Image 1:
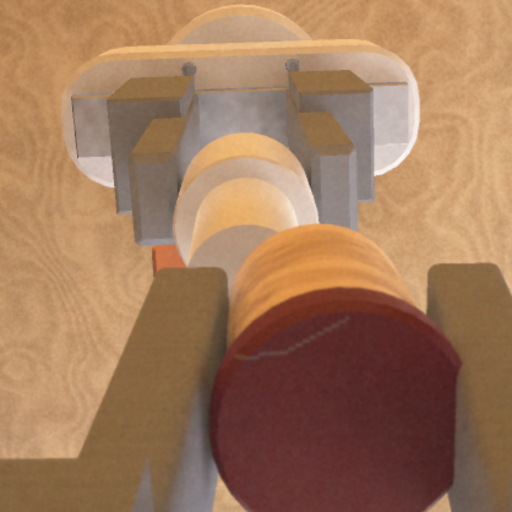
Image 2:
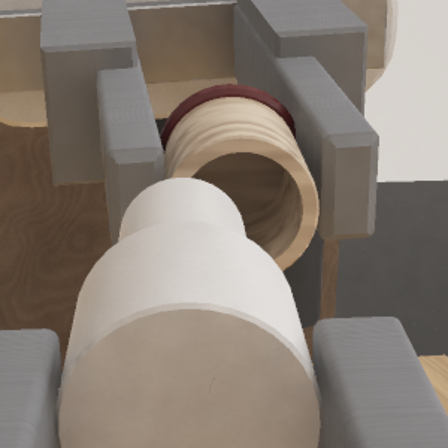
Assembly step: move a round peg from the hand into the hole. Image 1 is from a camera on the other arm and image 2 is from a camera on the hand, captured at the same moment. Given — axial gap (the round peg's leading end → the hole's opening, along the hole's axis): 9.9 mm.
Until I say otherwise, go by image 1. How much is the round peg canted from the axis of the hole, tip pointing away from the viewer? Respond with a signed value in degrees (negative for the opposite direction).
0.0

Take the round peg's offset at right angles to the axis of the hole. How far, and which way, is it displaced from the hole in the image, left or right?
9.9 mm left

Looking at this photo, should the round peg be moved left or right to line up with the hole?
It should be moved right.

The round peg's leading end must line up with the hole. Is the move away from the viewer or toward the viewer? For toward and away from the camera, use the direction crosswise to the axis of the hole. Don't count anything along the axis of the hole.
Away

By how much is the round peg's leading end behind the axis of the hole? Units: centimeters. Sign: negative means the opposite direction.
-0.14

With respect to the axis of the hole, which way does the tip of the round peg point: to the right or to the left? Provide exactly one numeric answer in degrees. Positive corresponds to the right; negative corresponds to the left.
0.0
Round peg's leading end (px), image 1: (247, 285)
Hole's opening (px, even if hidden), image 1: (316, 307)
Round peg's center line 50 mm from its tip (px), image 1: (245, 205)
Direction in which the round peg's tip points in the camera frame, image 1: [0.08, 0.25, -0.96]
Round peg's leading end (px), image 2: (182, 237)
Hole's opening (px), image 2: (241, 212)
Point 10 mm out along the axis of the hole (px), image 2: (245, 232)
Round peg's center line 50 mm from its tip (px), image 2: (187, 385)
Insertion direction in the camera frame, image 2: [0.00, -0.35, 0.94]
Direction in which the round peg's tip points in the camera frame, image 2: [0.00, -0.35, 0.94]
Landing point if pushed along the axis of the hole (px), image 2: (181, 217)
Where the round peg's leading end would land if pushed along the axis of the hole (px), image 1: (248, 307)
